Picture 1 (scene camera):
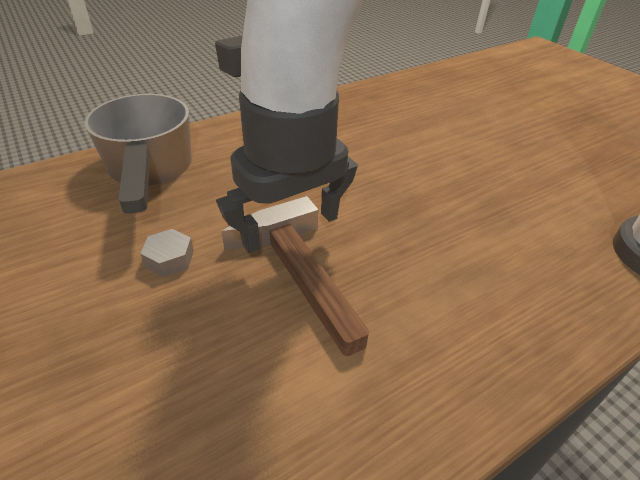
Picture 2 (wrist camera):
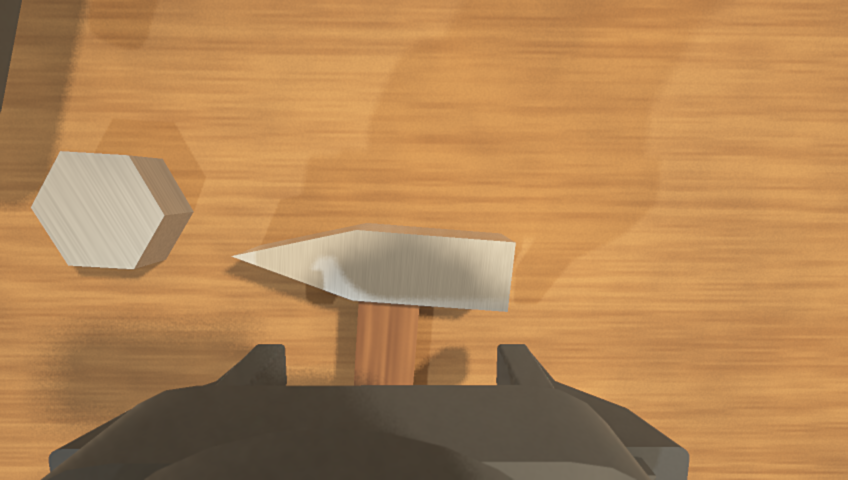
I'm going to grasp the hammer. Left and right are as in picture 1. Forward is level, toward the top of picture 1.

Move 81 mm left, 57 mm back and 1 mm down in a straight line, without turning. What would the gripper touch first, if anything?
Nothing
